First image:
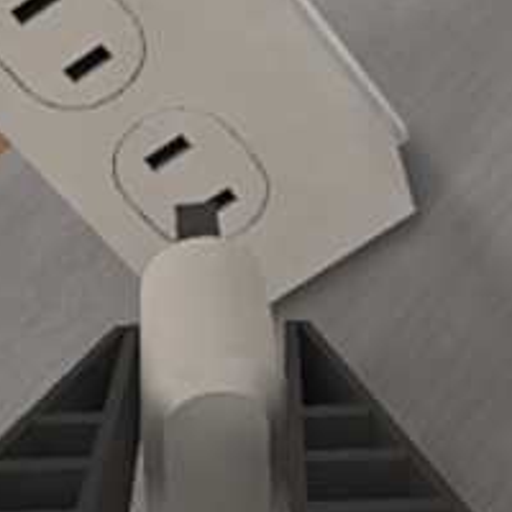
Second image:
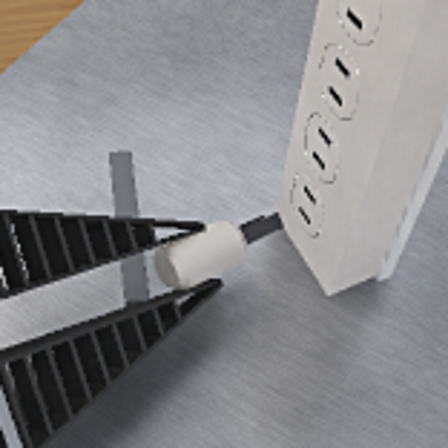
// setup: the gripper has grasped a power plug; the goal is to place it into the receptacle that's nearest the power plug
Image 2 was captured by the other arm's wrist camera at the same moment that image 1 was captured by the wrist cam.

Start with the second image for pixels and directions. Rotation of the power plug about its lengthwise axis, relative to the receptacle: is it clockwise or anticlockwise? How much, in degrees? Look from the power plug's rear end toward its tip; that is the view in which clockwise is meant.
clockwise, 35°

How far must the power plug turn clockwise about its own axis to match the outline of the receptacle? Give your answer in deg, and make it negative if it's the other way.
-35

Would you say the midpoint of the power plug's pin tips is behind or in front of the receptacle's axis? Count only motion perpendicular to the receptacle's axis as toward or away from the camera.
behind

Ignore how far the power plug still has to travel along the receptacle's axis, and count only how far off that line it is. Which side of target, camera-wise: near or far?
Far.

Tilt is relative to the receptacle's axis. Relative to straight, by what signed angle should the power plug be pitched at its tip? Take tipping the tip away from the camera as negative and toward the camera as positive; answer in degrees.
+2°

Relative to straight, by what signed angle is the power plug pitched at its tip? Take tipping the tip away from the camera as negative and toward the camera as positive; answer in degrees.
-2°
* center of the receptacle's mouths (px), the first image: [191, 179]
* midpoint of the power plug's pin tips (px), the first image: [196, 242]
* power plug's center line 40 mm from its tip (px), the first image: [214, 432]
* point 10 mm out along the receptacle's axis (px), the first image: [189, 215]
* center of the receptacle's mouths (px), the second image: [307, 205]
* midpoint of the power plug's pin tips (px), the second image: [273, 220]
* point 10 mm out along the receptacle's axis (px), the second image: [284, 213]
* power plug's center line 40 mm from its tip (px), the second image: [183, 263]
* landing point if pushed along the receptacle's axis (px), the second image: [306, 208]
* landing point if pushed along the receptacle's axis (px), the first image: [199, 188]

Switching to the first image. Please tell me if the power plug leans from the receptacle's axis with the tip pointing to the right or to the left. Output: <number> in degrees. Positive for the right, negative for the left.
-4
